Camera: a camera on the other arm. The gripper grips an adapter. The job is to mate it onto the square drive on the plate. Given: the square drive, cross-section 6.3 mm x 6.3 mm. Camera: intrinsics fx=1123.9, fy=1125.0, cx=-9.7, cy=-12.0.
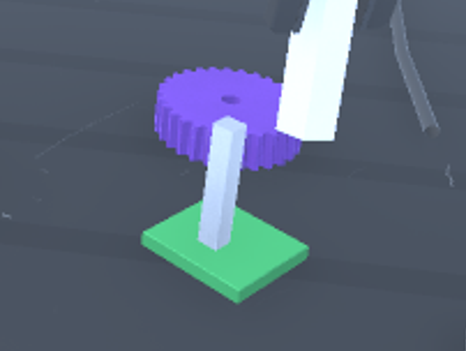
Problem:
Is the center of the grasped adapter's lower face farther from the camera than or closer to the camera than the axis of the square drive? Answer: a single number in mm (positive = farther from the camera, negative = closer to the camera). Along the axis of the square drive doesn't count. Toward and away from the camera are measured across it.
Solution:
-10
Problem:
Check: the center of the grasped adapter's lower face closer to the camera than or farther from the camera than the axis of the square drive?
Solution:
Closer
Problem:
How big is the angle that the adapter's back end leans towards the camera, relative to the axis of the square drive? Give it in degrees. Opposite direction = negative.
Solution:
-8
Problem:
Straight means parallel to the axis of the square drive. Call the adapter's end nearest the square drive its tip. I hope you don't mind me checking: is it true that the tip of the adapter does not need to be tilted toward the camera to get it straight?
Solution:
Yes
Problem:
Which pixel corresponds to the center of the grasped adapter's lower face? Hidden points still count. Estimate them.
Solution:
(305, 130)
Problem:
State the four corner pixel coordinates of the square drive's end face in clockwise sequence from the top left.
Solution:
(212, 122), (227, 115), (247, 125), (232, 132)
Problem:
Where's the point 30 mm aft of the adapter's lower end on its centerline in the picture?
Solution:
(324, 12)
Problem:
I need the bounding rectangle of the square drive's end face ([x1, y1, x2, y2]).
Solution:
[212, 115, 247, 132]
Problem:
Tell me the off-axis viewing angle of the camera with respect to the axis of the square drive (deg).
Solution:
62 degrees
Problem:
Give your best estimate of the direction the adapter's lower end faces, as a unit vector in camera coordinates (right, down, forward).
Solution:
[-0.08, 0.96, 0.25]
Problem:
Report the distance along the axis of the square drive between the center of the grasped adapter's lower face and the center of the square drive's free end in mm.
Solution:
7 mm
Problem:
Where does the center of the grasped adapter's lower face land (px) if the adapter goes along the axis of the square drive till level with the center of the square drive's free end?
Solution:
(301, 155)
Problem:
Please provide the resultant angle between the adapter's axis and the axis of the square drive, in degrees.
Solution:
8 degrees
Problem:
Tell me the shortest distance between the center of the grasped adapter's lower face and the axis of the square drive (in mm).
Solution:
21 mm
